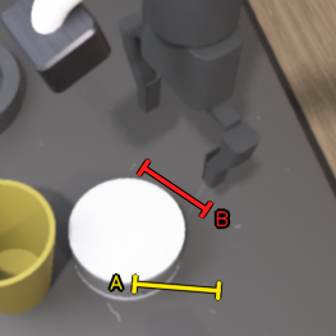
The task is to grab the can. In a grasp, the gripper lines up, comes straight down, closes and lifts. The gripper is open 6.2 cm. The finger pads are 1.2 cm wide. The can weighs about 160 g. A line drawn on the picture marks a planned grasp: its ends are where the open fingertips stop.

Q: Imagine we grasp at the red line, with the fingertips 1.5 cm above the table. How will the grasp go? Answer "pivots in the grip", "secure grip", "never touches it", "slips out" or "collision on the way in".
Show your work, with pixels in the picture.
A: Open fingertips: (143, 167) and (206, 209)
Way in: clear.
Between the pads: nothing. They close 1.1 cm to the side of it.
Answer: never touches it
